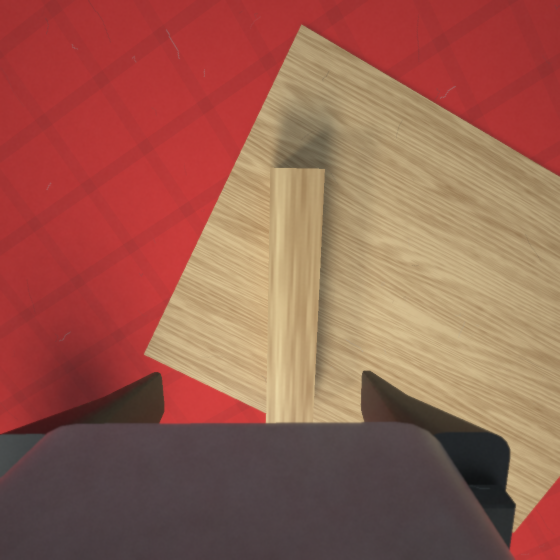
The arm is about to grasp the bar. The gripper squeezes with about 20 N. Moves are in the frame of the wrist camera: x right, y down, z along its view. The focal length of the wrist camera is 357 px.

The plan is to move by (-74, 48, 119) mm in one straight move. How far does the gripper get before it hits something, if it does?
All the way
